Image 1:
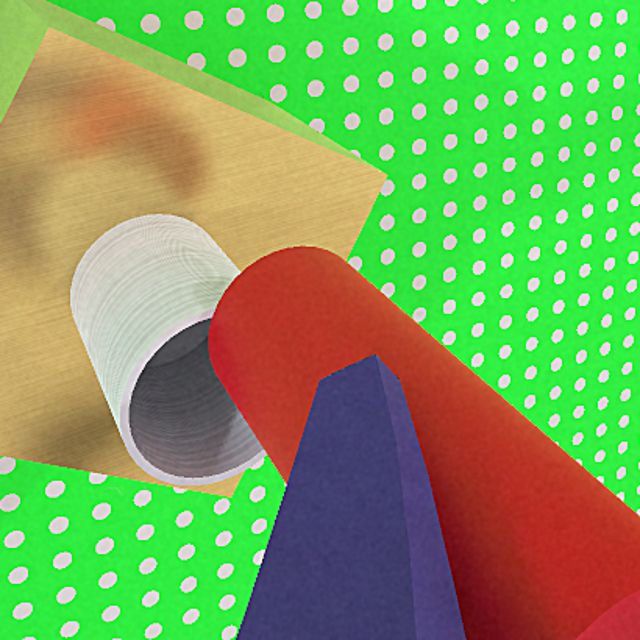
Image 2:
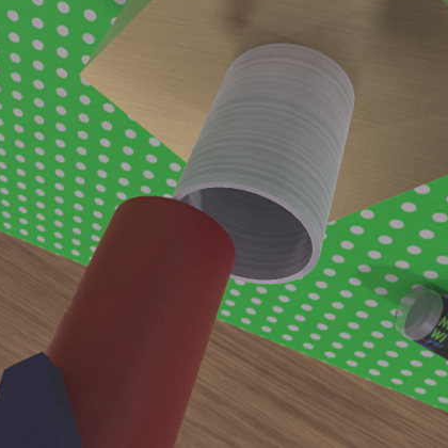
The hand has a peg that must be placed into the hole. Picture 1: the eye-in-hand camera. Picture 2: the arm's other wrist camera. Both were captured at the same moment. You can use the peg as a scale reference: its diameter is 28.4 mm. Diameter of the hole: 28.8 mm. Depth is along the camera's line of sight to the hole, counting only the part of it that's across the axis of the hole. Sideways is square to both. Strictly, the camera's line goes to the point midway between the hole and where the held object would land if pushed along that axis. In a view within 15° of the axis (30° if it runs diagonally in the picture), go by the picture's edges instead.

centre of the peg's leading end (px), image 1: [290, 326]
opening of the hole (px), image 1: [217, 396]
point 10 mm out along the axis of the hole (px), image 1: [237, 428]
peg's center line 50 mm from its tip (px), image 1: [441, 500]
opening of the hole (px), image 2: [239, 236]
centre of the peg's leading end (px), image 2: [172, 239]
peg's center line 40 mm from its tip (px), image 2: [104, 403]
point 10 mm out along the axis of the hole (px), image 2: [226, 274]
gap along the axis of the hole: 0.02 cm
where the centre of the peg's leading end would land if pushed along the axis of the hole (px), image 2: [172, 238]
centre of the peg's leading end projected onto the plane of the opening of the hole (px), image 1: [289, 325]
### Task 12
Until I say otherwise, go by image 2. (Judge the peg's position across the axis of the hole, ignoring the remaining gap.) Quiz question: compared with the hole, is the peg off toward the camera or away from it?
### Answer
Away from it
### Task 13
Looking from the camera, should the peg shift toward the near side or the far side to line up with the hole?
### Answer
Near side
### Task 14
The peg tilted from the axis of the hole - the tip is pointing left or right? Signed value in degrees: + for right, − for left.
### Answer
0
